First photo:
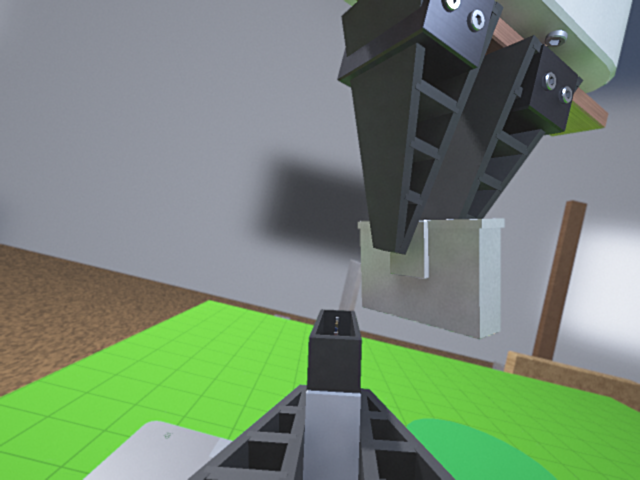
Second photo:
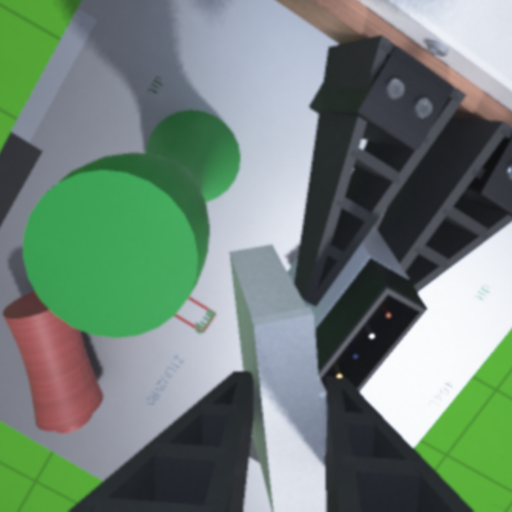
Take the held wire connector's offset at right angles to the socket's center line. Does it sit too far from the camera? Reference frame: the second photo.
No.
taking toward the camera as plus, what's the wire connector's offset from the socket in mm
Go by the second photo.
+16.4 mm
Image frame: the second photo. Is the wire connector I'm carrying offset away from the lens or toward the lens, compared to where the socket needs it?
It's offset toward the lens.
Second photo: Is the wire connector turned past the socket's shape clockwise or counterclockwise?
counterclockwise
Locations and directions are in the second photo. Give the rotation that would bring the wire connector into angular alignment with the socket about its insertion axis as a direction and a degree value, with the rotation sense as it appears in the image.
clockwise 38 deg
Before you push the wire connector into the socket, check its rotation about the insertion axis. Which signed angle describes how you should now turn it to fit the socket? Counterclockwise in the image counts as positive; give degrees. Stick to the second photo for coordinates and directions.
-38°
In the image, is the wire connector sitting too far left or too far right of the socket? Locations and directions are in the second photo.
Left
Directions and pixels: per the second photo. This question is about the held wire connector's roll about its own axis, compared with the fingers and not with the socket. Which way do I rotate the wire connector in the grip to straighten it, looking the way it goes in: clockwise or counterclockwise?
clockwise
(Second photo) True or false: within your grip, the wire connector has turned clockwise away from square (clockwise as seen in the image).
False
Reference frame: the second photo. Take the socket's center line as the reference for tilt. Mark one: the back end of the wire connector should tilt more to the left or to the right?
left
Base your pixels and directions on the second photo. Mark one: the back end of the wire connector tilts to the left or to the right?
right
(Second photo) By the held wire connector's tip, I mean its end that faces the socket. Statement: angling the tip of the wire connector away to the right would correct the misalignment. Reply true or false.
true
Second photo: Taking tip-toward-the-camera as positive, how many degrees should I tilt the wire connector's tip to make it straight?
2 degrees
